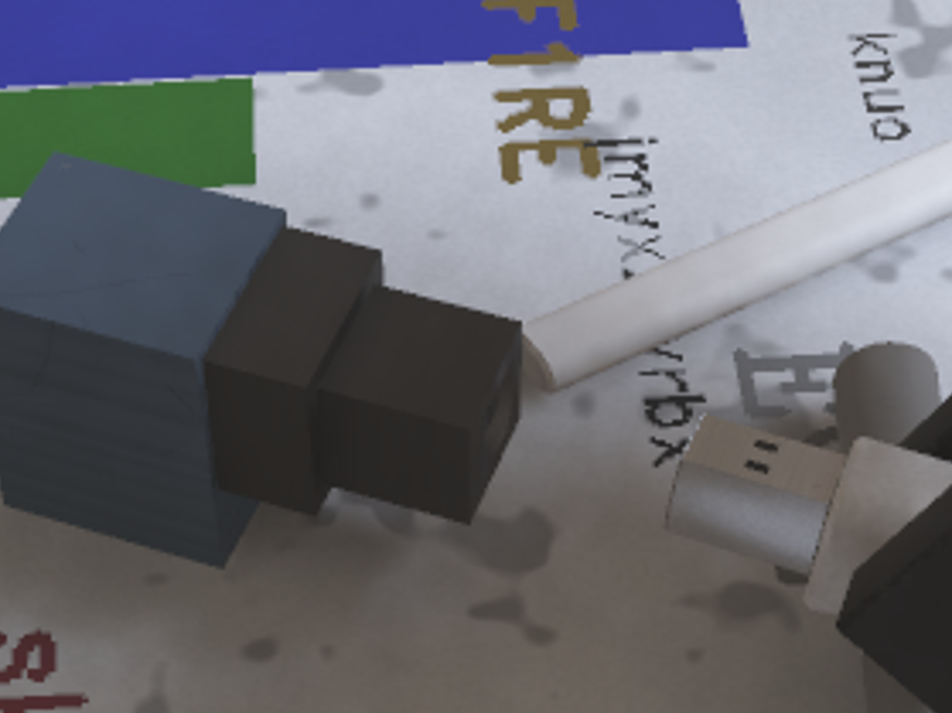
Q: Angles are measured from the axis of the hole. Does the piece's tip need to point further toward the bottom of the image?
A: Yes

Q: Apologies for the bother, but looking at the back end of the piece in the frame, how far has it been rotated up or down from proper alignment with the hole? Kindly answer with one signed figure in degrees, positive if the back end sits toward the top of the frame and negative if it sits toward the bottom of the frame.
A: -2°

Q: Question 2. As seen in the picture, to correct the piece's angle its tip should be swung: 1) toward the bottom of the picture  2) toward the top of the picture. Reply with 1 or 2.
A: 1

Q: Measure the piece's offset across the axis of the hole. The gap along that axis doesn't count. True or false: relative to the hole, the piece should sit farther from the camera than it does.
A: True

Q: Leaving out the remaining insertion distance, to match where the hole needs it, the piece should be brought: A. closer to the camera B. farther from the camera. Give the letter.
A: B
